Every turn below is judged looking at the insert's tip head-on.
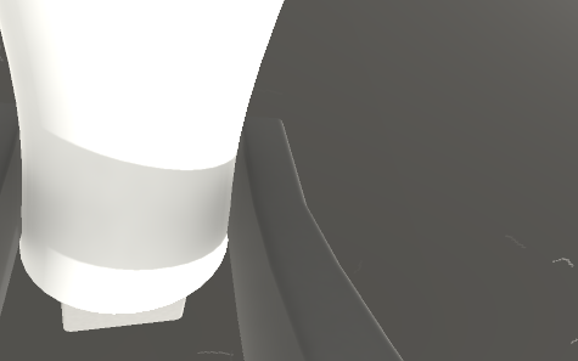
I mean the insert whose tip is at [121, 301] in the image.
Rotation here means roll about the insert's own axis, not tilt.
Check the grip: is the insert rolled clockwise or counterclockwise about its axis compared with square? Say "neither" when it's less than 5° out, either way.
clockwise

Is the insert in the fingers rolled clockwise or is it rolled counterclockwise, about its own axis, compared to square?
clockwise
